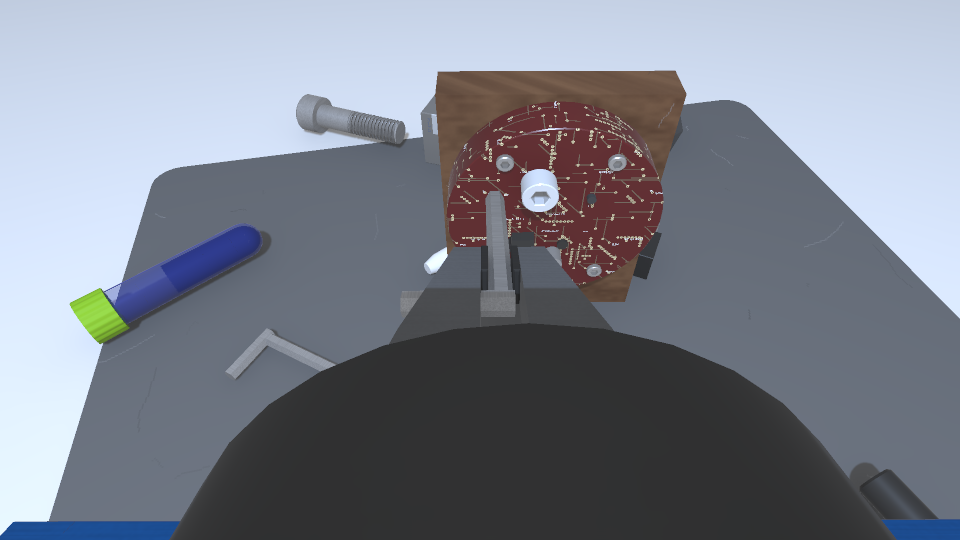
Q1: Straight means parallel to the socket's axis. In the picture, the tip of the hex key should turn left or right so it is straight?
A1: right

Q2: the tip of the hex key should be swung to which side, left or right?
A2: right

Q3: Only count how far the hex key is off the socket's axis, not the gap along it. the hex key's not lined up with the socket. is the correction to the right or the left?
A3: to the right

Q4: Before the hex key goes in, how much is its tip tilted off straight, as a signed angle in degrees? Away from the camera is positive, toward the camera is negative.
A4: +19°

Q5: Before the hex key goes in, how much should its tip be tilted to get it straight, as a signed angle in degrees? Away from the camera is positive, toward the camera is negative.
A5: -19°

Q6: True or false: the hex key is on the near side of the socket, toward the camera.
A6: True
